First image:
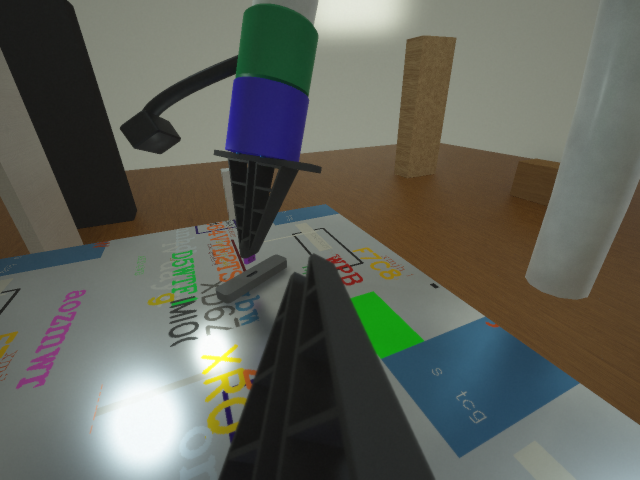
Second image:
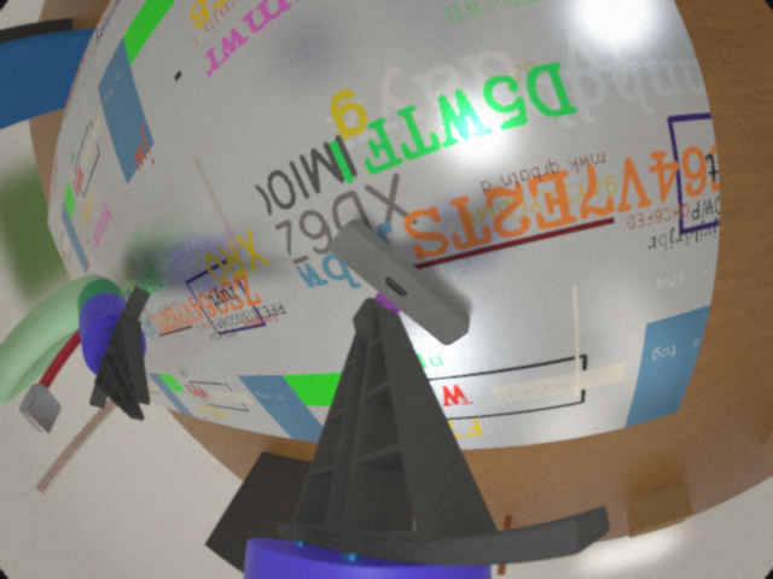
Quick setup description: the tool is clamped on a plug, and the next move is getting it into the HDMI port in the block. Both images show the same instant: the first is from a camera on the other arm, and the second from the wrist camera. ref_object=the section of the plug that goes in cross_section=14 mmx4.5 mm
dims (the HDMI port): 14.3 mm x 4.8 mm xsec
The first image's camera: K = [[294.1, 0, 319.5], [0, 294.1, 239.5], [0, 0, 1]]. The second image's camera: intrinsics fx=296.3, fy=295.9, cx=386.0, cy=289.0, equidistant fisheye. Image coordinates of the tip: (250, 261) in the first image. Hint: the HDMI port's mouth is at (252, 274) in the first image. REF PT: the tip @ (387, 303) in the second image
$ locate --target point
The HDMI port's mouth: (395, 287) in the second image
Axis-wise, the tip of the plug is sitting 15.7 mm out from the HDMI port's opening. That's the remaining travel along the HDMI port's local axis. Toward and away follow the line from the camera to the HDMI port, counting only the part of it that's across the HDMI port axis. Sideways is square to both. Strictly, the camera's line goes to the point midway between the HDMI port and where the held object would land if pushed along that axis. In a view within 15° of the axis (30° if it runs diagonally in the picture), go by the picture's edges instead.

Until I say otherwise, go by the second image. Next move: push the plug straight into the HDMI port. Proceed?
Yes. It's lined up and straight, so push it straight in.
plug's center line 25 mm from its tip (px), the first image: (247, 240)
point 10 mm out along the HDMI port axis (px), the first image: (251, 266)
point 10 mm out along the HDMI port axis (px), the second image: (390, 297)
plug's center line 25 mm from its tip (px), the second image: (370, 334)
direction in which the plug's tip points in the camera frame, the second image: [0.29, -0.50, 0.82]
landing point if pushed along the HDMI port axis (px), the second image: (395, 287)
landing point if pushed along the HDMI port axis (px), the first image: (252, 274)
